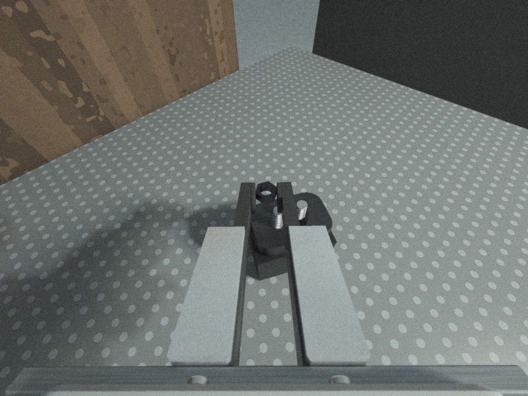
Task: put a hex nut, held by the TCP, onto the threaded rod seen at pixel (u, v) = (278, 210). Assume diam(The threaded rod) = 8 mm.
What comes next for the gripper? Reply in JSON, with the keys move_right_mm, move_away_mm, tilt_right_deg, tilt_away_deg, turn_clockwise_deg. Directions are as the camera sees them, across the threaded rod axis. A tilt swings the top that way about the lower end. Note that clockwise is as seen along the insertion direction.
{"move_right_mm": 8.9, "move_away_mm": -4.8, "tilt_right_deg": 0, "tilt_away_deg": 0, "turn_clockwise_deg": 0}
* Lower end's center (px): (266, 195)
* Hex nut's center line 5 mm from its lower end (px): (266, 191)
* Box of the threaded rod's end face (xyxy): [273, 205, 284, 215]
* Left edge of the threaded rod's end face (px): (273, 210)
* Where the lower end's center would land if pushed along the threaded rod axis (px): (266, 204)
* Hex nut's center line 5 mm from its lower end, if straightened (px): (266, 191)
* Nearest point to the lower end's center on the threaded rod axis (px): (279, 202)
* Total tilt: 0 degrees
